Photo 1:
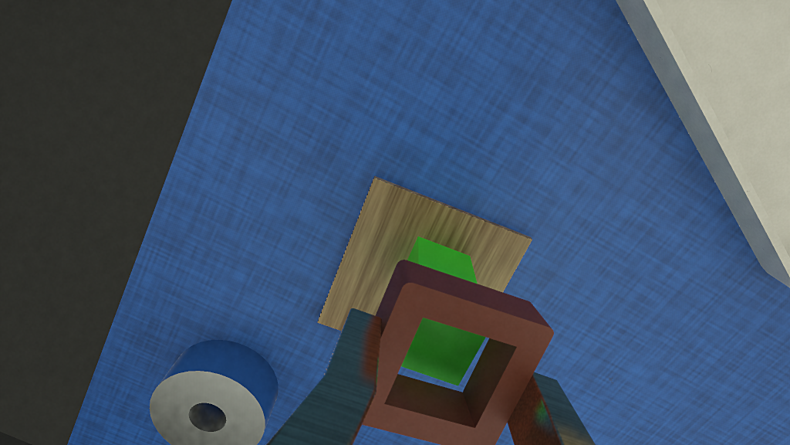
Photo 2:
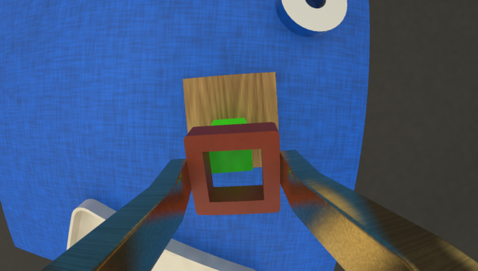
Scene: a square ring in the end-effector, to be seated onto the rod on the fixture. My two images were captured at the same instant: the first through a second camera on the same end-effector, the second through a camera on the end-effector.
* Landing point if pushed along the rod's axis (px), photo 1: (438, 331)
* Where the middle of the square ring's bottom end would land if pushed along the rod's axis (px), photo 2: (235, 160)
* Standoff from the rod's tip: 4.9 mm
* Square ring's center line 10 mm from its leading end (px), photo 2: (234, 173)

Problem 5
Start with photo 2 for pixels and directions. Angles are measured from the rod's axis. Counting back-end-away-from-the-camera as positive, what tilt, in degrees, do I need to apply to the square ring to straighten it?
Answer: -7 degrees

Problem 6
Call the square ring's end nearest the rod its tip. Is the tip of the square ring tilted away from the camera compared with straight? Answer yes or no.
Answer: no
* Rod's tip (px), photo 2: (230, 151)

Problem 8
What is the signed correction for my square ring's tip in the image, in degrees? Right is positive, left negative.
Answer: -5°
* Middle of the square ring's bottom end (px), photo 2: (235, 163)
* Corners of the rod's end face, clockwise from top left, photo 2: (206, 132), (250, 129), (252, 170), (211, 173)
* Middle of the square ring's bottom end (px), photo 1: (439, 343)
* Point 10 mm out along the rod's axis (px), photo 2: (230, 157)
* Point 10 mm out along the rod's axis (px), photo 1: (441, 372)
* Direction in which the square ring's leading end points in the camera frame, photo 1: [-0.10, -0.30, 0.95]
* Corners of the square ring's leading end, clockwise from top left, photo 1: (399, 257), (534, 302), (475, 418), (346, 384)

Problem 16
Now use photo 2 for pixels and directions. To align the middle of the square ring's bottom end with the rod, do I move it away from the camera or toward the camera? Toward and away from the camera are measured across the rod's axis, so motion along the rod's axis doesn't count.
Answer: Toward

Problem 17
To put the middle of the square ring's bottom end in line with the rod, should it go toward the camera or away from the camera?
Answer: Toward
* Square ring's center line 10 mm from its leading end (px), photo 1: (447, 367)

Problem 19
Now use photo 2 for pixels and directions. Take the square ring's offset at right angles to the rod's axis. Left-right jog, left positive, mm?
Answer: 2.3 mm

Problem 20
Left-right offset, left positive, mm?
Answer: -2.3 mm
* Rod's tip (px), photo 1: (439, 347)

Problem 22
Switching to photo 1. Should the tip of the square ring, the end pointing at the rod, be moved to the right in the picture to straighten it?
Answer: Yes

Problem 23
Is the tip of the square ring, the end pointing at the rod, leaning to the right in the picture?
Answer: No

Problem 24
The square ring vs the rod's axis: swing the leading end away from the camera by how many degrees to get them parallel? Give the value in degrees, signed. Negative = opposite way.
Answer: -4

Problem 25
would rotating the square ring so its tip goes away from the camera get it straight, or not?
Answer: no
